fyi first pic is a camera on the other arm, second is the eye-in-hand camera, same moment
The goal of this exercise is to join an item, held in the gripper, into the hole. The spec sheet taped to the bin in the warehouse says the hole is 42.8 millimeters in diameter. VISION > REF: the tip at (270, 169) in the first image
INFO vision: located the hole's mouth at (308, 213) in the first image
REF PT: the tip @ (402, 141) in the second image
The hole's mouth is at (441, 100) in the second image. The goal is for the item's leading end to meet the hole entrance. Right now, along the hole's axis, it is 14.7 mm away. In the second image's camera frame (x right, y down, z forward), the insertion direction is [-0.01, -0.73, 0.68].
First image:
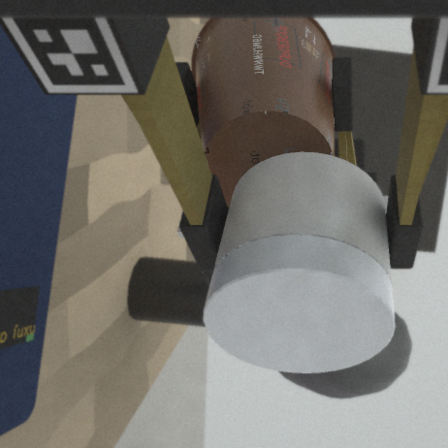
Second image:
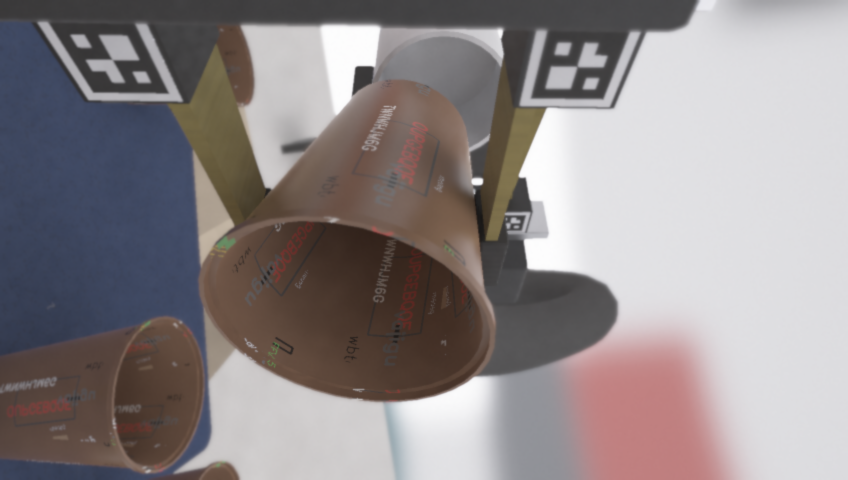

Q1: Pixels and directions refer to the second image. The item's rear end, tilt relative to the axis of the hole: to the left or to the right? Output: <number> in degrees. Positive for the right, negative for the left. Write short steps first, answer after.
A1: Tip at (402, 141)
50 mm back along its center line: (368, 254)
If it were straight, that would be at (398, 264)
The difference has a component of 29.3 px to the left
At about 4.16 px/mm, that's 29.3 / 4.16 = 7.0 mm
Its rear end leans asin(7.0 / 50) = 8° that way, so its tip points to the right
=> -8

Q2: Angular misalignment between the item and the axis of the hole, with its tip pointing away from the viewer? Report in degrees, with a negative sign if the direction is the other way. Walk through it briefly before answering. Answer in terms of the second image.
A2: Tip at (402, 141)
50 mm back along its center line: (368, 254)
If it were straight, that would be at (398, 264)
The difference has a component of 8.8 px toward the viewer
At about 2.7 px/mm, that's 8.8 / 2.7 = 3.3 mm
Its rear end leans asin(3.3 / 50) = 4° that way, so its tip points away from the viewer
=> 4

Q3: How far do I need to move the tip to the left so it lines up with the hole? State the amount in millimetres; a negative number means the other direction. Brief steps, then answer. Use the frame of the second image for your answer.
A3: Tip at (402, 141), hole at (441, 100)
Gap along the axis ≈ 14.7 mm
Pushed straight in, it lands at (403, 114)
Its miss has a component of 38.6 px to the left
Scale that way ≈ 3.03 px/mm
Offset = 38.6 / 3.03 = 12.7 mm
=> -12.7

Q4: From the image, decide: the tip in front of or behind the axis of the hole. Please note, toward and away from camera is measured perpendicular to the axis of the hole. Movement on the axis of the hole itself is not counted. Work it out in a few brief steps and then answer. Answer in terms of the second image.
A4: Tip at (402, 141), hole at (441, 100)
Gap along the axis ≈ 14.7 mm
Pushed straight in, it lands at (403, 114)
Its miss has a component of 13.2 px away from the viewer
Scale that way ≈ 2.66 px/mm
Offset = 13.2 / 2.66 = 5.0 mm
=> Behind
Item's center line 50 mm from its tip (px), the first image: (267, 96)
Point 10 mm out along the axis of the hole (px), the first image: (310, 191)
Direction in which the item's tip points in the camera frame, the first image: [0.14, 0.67, -0.73]
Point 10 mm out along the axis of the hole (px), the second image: (443, 118)
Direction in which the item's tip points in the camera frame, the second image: [0.13, -0.68, 0.72]
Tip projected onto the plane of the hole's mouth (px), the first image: (264, 201)
